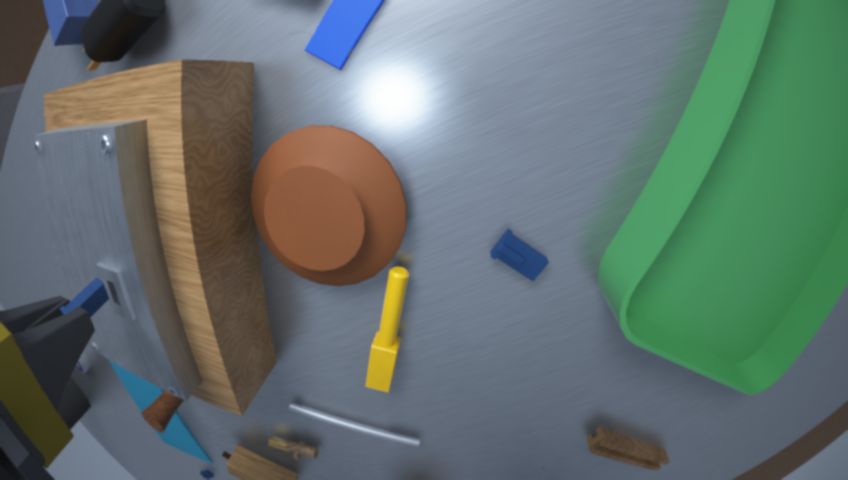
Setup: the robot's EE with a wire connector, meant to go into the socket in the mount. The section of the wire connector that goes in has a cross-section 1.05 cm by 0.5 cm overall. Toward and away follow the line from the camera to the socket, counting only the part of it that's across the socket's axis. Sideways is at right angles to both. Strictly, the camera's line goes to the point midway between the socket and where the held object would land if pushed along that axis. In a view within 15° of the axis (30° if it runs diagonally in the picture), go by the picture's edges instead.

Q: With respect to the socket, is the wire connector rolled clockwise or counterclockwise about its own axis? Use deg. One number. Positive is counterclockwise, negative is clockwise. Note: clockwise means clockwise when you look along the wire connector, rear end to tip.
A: -23
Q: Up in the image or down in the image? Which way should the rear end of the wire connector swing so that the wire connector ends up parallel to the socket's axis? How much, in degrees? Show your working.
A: Tip at [103, 288]
10 mm back along its center line: [86, 304]
If it were straight, that would be at [85, 300]
The difference has a component of 3.0 px down in the image
At about 2.64 px/mm, that's 3.0 / 2.64 = 1.1 mm
Its rear end leans asin(1.1 / 10) = 6° that way, so its tip points up in the image
Answer: Up, 6 degrees
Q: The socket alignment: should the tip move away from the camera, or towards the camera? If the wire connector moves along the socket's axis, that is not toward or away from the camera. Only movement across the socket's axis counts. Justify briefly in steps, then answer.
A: Tip at [103, 288], socket at [113, 293]
Gap along the axis ≈ 4.3 mm
Pushed straight in, it lands at [110, 282]
Its miss has a component of 2.6 px towards the camera
Scale that way ≈ 0.97 px/mm
Offset = 2.6 / 0.97 = 2.7 mm
Answer: Away
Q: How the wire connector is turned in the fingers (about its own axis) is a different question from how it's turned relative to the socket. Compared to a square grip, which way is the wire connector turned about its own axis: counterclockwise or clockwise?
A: Clockwise
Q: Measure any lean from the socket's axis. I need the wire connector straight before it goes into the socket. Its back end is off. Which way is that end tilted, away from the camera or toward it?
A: Away from the camera.
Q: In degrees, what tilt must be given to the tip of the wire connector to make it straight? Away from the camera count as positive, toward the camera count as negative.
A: +12°
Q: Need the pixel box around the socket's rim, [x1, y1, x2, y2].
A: [106, 280, 120, 305]
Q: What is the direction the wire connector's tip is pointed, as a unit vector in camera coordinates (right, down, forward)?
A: [0.27, -0.54, 0.80]
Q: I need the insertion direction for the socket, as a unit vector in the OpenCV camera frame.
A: [0.13, -0.39, 0.91]
